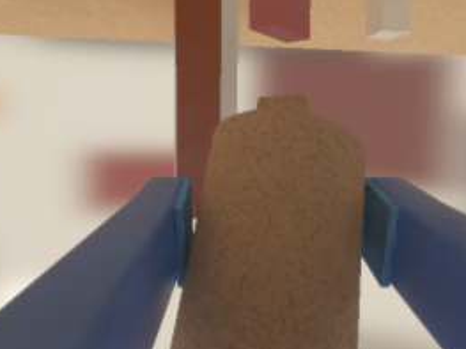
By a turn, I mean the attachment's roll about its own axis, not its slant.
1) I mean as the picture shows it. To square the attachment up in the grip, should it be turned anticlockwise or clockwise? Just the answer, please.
Clockwise
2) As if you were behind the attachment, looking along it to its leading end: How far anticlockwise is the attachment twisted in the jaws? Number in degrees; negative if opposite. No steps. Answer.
22
